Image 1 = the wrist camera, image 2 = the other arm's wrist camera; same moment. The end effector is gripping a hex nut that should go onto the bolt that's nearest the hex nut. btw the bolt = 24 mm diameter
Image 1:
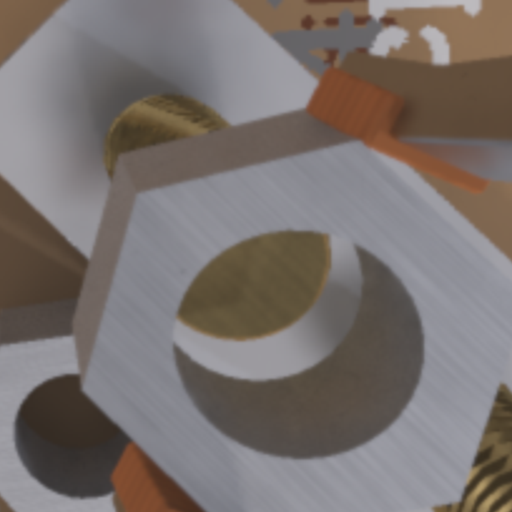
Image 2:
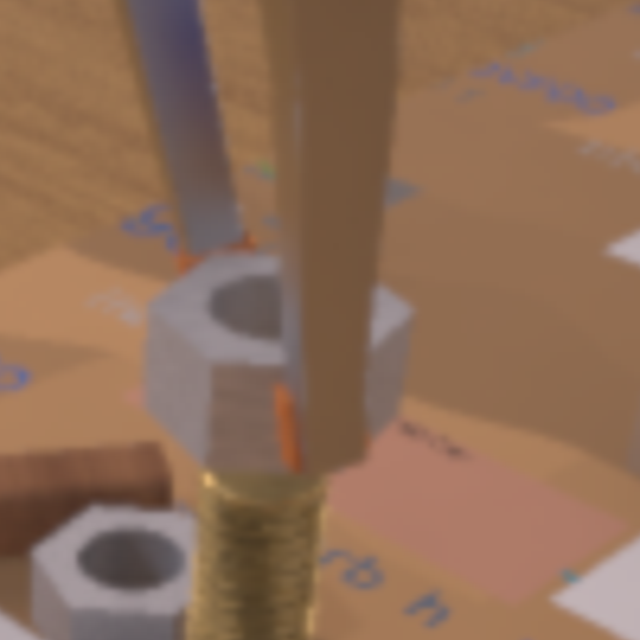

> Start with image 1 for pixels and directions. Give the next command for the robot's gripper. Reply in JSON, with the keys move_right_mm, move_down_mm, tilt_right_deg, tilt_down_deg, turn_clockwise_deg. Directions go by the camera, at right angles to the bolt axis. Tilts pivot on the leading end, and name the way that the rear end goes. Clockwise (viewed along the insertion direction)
{"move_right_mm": 0.0, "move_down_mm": 0.0, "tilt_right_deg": 0, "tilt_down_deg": 0, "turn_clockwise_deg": 0}
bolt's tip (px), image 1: (236, 256)
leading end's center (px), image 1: (254, 282)
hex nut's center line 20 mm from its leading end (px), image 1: (295, 344)
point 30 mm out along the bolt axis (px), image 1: (293, 341)
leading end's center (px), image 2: (270, 413)
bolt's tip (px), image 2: (265, 465)
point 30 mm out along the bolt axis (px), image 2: (279, 313)
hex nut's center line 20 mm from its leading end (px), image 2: (279, 309)
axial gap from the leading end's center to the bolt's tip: 10.8 mm
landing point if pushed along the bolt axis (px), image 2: (265, 465)
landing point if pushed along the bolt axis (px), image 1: (236, 256)
